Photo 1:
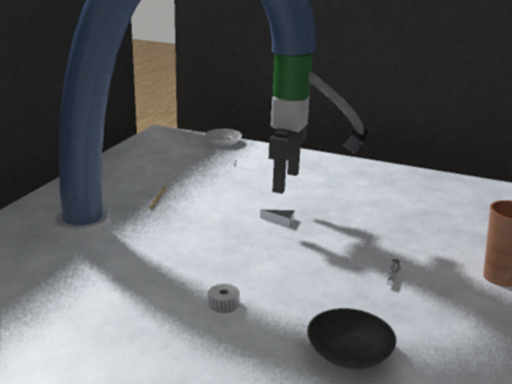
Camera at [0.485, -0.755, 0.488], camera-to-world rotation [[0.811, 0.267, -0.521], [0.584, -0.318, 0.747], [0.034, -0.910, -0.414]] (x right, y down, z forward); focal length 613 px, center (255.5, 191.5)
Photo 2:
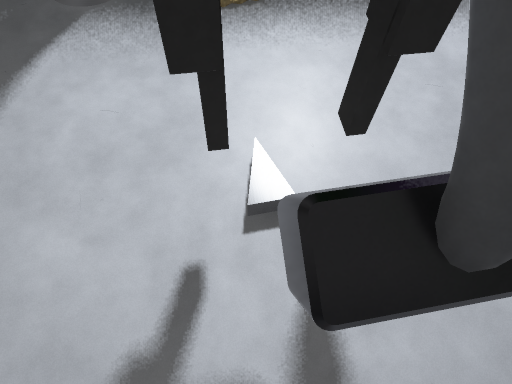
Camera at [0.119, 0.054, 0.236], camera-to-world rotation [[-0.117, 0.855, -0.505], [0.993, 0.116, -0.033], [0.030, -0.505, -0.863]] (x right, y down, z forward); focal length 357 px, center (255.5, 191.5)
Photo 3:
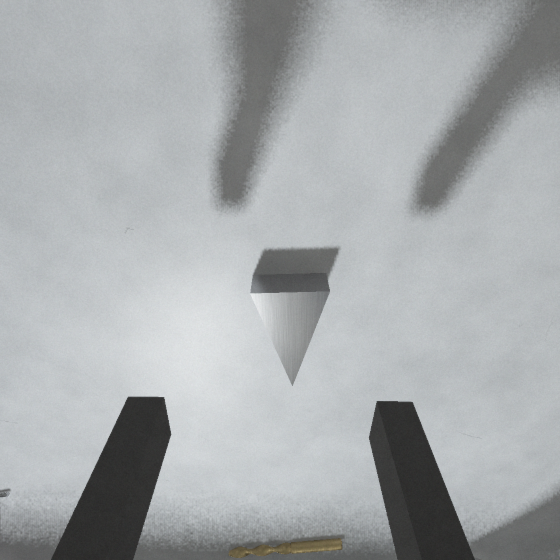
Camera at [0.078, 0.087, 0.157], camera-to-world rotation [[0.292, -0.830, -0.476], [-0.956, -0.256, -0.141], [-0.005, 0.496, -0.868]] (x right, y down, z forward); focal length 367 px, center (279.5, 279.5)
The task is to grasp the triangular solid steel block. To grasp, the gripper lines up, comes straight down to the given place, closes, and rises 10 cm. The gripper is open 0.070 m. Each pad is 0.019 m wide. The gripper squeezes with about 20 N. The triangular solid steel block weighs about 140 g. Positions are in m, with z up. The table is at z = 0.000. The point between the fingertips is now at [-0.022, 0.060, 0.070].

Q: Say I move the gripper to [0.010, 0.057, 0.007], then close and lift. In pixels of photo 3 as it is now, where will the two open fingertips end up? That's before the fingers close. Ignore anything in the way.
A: [223, 253] and [378, 257]

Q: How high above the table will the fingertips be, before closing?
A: 0.007 m

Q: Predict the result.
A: The fingers miss it, and close on air.

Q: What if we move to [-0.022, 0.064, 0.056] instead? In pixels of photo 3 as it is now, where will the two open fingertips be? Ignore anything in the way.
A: [170, 380] and [355, 384]

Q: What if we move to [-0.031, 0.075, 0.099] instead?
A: [85, 503] and [332, 507]
